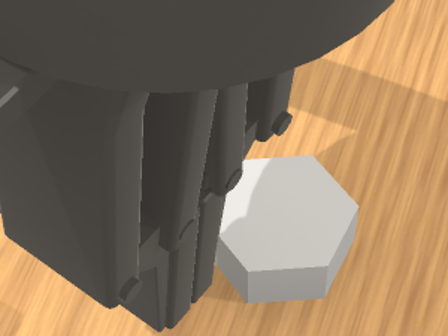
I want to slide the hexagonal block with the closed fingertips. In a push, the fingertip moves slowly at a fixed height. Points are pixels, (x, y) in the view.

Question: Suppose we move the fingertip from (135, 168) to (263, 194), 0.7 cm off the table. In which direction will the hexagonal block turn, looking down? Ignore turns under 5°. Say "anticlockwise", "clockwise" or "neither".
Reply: clockwise
